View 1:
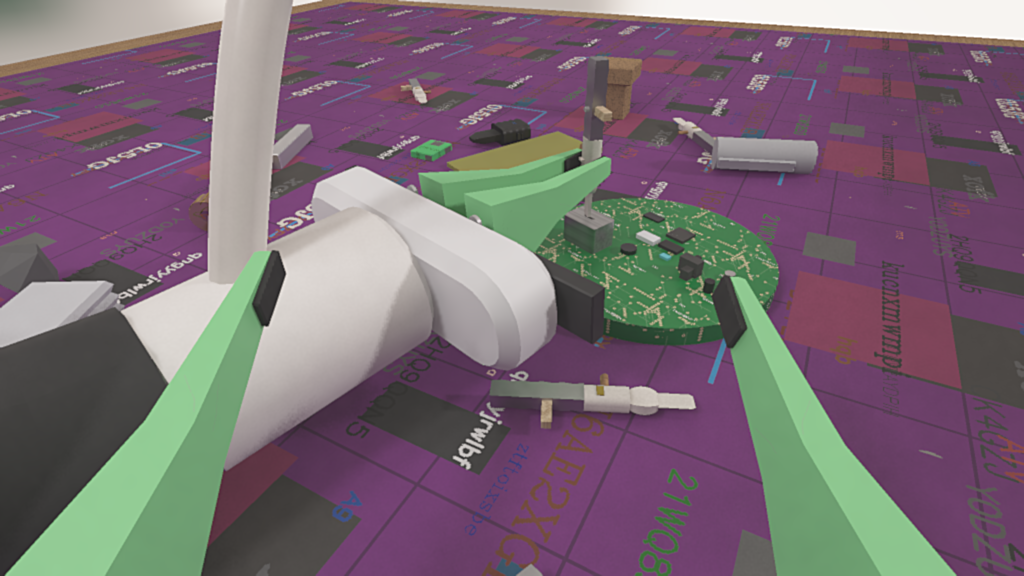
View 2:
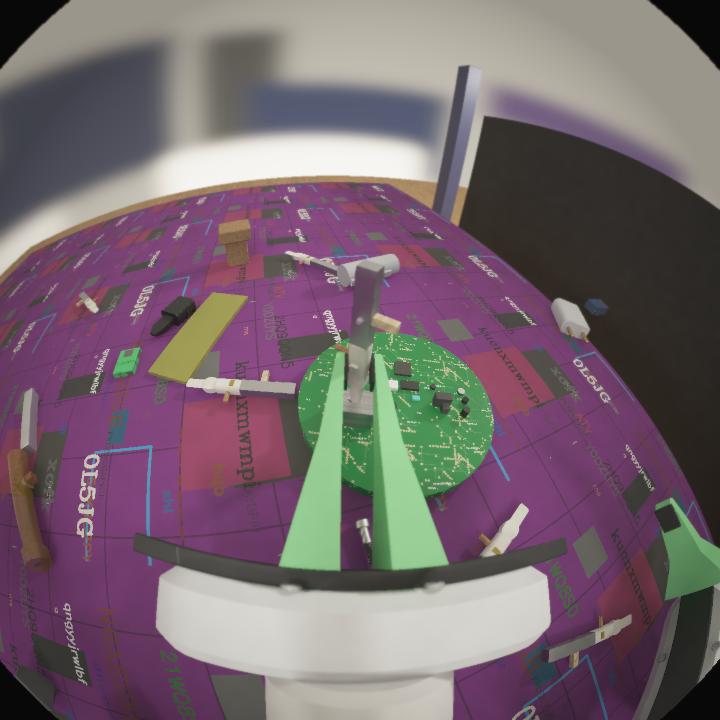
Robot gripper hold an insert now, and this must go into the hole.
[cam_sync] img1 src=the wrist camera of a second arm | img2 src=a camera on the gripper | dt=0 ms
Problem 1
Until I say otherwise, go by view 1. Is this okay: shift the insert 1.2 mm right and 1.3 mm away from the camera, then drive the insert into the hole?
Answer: Not yet. Roll the insert 23° counterclockwise, as seen from its upper end. Then make that move, and push it straight in.
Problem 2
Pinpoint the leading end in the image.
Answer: (586, 215)
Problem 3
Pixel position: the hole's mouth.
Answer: (589, 217)
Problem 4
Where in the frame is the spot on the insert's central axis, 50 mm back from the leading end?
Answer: (595, 105)
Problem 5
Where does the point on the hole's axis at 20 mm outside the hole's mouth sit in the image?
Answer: (591, 176)
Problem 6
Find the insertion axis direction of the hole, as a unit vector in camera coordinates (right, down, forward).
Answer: [0.02, 0.82, 0.58]
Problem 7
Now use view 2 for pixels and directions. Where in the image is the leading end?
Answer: (354, 401)
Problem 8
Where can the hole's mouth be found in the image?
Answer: (354, 400)
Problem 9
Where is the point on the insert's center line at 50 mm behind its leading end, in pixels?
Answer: (365, 312)
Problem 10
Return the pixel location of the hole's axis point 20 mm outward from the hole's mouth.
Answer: (358, 372)
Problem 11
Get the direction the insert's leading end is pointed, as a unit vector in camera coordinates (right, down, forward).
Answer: [-0.09, 0.70, 0.71]
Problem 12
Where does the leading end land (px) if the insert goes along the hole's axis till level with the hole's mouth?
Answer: (354, 403)
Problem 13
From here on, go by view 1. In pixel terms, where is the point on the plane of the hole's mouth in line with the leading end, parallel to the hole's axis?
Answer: (586, 218)
